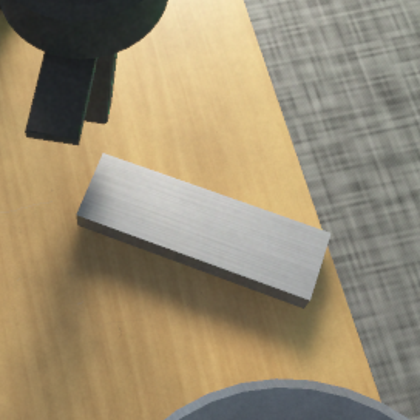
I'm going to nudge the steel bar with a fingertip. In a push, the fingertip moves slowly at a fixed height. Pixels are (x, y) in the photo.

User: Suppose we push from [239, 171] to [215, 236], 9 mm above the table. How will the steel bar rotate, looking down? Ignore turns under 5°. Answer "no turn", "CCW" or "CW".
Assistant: CW
